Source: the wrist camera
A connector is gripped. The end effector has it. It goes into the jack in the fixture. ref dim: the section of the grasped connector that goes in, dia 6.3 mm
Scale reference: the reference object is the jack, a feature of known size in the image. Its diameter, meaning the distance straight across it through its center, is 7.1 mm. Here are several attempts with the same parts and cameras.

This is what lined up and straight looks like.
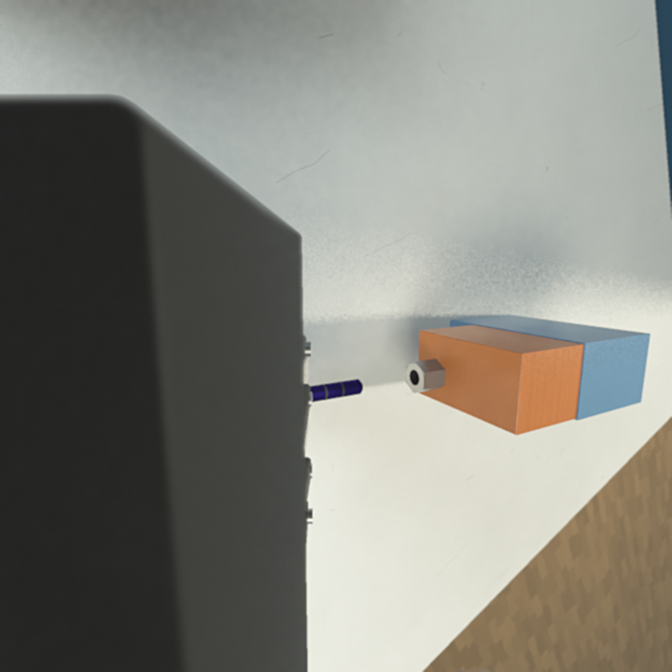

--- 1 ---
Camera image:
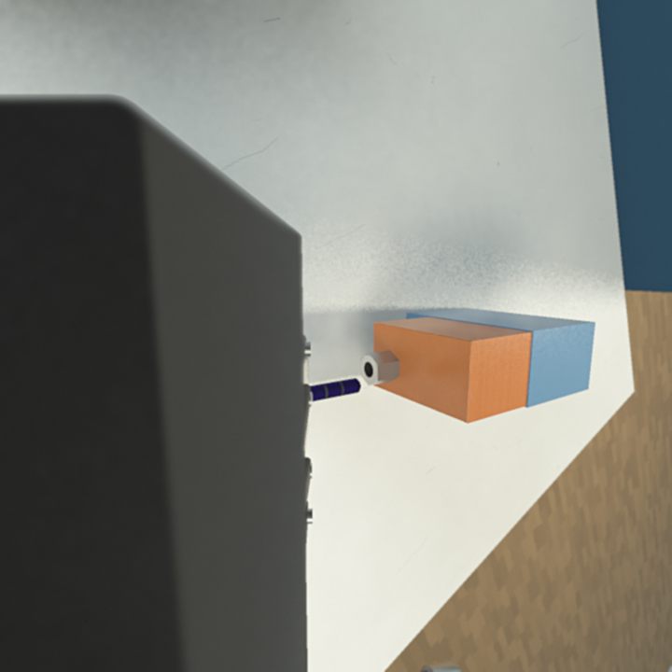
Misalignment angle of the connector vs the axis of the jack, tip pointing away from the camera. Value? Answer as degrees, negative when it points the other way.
0.1

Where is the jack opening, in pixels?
[368, 369]

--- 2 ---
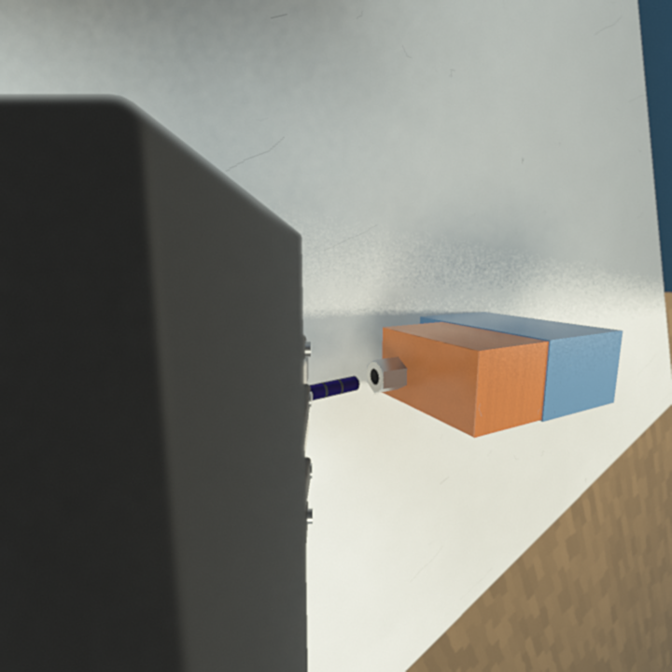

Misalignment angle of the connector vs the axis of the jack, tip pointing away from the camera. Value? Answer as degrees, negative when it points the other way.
5.7

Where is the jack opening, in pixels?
[374, 376]

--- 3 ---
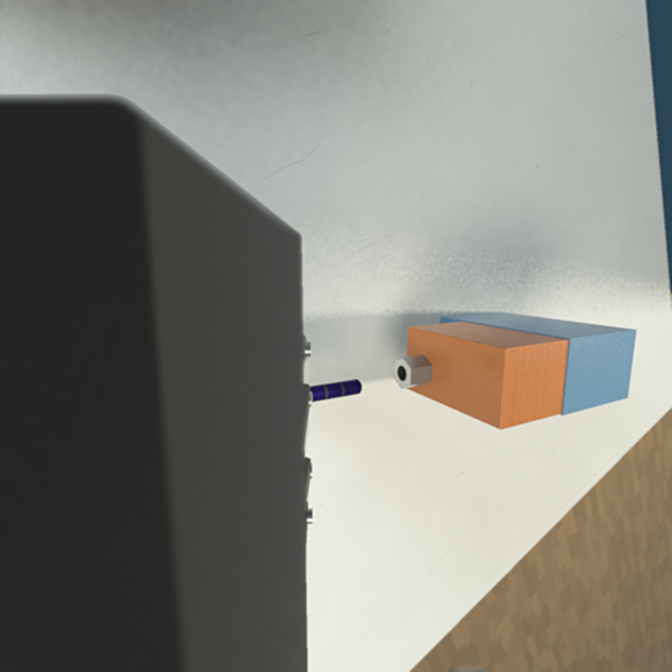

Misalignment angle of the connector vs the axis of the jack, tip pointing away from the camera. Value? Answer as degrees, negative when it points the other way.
1.9

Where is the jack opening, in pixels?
[401, 373]

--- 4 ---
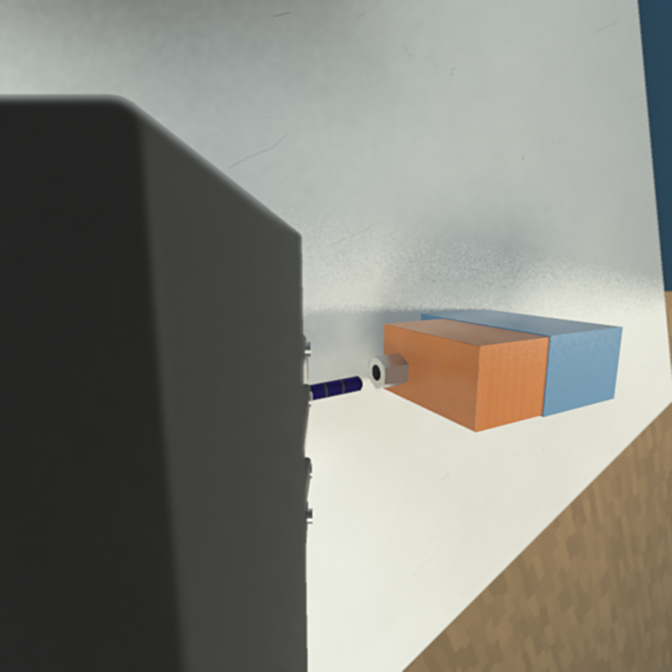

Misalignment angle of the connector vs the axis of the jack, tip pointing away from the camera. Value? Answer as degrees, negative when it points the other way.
-0.8

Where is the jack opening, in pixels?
[376, 372]

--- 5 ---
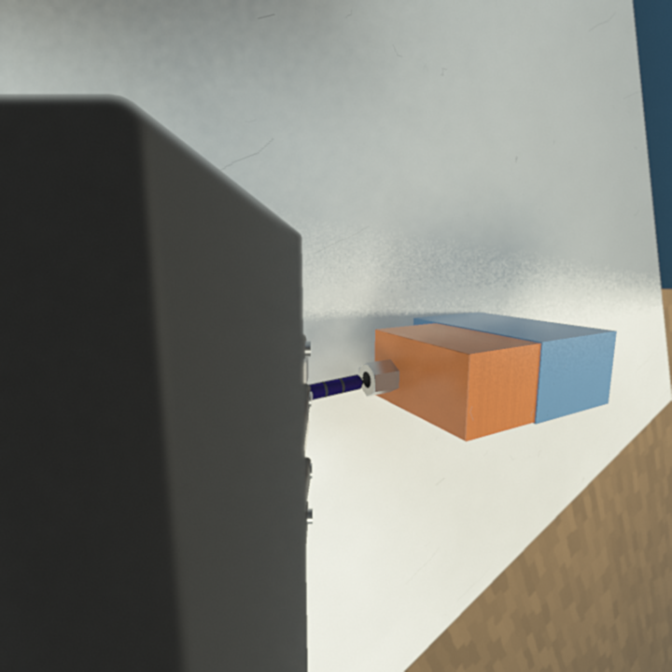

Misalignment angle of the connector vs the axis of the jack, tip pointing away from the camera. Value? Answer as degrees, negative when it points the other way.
-0.8

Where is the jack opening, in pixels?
[366, 379]
